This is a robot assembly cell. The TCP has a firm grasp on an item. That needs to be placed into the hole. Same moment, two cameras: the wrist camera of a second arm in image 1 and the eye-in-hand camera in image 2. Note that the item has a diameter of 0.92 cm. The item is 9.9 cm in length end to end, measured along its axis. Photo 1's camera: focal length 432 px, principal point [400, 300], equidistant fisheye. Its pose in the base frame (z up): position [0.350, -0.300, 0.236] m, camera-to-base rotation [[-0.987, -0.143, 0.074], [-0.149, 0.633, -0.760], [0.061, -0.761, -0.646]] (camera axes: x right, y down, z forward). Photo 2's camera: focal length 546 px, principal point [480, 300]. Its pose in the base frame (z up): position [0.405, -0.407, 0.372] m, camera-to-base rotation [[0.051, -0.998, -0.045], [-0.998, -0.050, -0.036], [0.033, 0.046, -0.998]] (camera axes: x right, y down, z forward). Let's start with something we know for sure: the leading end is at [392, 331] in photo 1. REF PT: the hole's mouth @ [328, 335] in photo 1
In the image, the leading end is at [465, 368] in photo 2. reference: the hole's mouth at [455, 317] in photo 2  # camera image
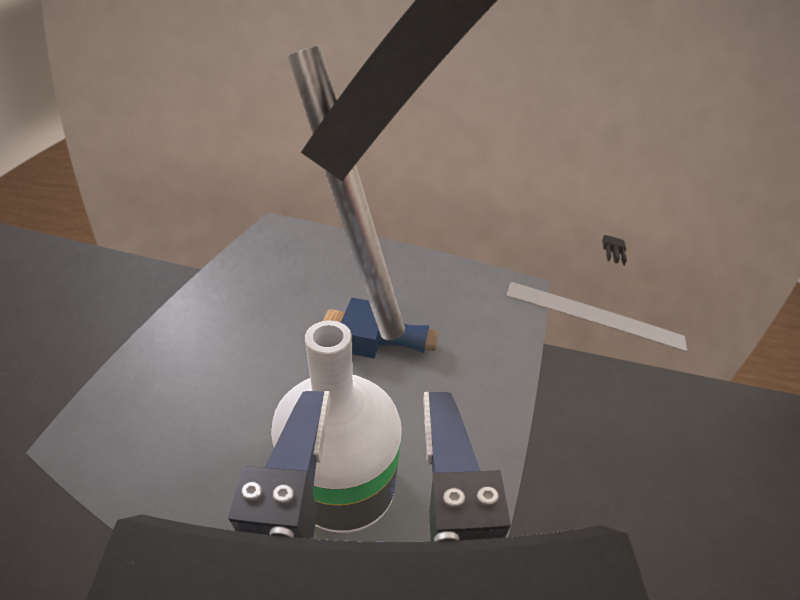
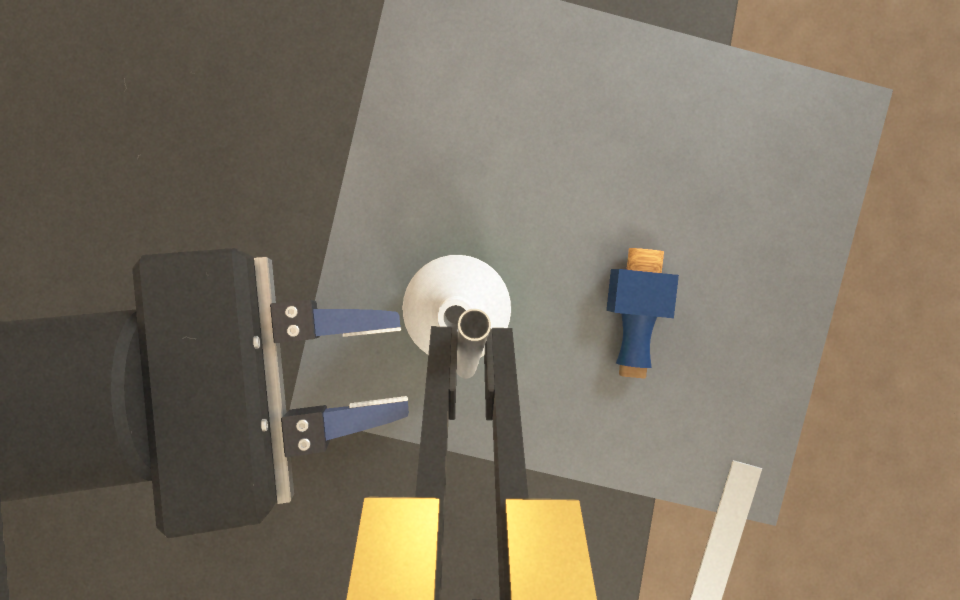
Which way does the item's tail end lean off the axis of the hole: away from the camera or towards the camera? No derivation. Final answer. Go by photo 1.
Away
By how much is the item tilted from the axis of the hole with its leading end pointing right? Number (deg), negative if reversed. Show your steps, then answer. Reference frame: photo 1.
Leading end at [392, 331]
50 mm back along its center line: [353, 209]
If it were straight, that would be at [401, 208]
The difference has a component of 47.7 px left
At about 3.38 px/mm, that's 47.7 / 3.38 = 14.1 mm
Its tail end leans asin(14.1 / 50) = 16° that way, so its leading end points right
Answer: 16
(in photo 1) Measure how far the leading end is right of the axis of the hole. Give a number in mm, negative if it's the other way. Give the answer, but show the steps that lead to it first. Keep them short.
Leading end at [392, 331], hole at [328, 335]
Gap along the axis ≈ 1.7 mm
Pushed straight in, it lands at [392, 334]
Its miss has a component of 64.5 px right
Scale that way ≈ 2.74 px/mm
Offset = 64.5 / 2.74 = 23.5 mm
Answer: 23.5
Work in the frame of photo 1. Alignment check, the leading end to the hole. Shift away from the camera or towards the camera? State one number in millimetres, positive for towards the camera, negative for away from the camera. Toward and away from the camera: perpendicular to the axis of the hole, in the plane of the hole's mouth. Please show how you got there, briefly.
Leading end at [392, 331], hole at [328, 335]
Gap along the axis ≈ 1.7 mm
Pushed straight in, it lands at [392, 334]
Its miss has a component of 1.4 px away from the camera
Scale that way ≈ 1.94 px/mm
Offset = 1.4 / 1.94 = 0.7 mm
Answer: 0.7
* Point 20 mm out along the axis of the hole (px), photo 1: [325, 293]
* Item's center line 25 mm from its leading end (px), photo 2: [467, 360]
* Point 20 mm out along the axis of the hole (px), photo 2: [455, 321]
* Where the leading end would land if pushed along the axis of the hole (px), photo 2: [465, 367]
